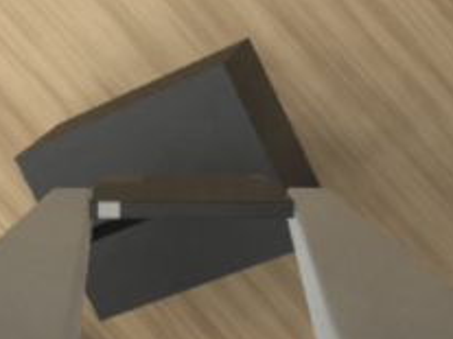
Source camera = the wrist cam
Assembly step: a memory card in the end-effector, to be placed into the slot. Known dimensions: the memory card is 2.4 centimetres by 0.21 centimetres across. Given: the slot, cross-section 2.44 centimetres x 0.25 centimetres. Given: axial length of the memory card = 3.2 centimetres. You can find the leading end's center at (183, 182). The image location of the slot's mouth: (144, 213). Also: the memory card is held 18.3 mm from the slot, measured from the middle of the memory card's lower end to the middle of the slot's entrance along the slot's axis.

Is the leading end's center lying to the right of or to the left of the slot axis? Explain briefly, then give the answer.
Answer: Leading end at (183, 182), slot at (144, 213)
Gap along the axis ≈ 18.3 mm
Pushed straight in, it lands at (212, 145)
Its miss has a component of 67.4 px right
Scale that way ≈ 5.82 px/mm
Offset = 67.4 / 5.82 = 11.6 mm
So: Right

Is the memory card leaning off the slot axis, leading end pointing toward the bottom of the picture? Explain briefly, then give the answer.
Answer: Leading end at (183, 182)
30 mm back along its center line: (191, 207)
If it were straight, that would be at (120, 264)
The difference has a component of 57.2 px toward the top of the picture
At about 7.7 px/mm, that's 57.2 / 7.7 = 7.4 mm
Its tail end leans asin(7.4 / 30) = 14° that way, so its leading end points toward the bottom of the picture
So: Yes

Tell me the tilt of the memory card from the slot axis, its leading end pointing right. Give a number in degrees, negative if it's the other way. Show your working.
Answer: Leading end at (183, 182)
30 mm back along its center line: (191, 207)
If it were straight, that would be at (120, 264)
The difference has a component of 66.2 px right
At about 8.06 px/mm, that's 66.2 / 8.06 = 8.2 mm
Its tail end leans asin(8.2 / 30) = 16° that way, so its leading end points left
So: -16

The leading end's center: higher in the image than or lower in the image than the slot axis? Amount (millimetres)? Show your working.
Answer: Leading end at (183, 182), slot at (144, 213)
Gap along the axis ≈ 18.3 mm
Pushed straight in, it lands at (212, 145)
Its miss has a component of 75.2 px toward the top of the picture
Scale that way ≈ 5.63 px/mm
Offset = 75.2 / 5.63 = 13.4 mm
So: 13.4 mm higher

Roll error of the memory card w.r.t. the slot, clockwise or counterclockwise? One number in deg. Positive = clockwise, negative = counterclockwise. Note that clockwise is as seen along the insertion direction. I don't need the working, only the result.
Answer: 26

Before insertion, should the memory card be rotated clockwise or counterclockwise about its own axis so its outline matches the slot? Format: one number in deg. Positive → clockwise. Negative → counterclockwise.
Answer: -26
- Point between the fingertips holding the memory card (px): (189, 199)
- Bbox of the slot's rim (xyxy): [81, 182, 209, 243]
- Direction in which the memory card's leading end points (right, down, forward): [0.00, -0.06, 1.00]
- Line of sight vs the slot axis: 27 degrees
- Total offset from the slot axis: 17.7 mm
